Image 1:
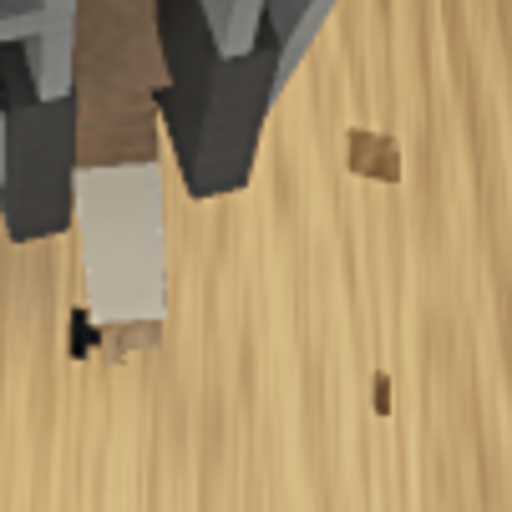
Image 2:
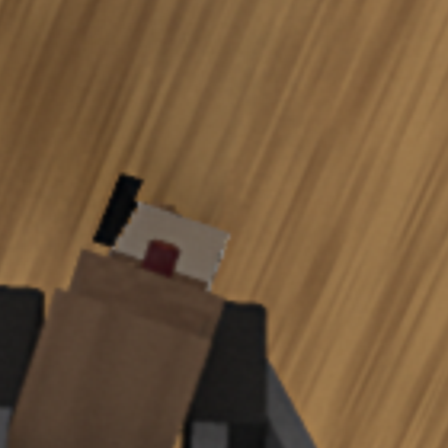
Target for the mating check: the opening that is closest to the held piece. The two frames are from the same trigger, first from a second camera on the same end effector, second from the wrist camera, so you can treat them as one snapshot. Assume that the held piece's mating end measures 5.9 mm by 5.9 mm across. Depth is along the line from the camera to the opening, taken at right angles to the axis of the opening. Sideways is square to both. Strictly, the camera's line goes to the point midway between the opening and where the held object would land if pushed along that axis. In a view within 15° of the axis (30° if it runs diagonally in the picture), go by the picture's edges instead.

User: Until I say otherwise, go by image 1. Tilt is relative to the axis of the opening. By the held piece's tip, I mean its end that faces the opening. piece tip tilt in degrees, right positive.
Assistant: 21
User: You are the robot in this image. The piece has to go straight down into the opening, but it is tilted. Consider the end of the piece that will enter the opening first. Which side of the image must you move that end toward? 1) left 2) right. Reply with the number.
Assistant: 1
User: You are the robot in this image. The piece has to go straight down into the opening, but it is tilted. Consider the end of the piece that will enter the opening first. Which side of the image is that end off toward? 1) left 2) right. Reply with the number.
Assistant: 2
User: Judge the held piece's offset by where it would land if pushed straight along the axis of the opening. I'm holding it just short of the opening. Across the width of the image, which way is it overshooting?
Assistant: To the right.
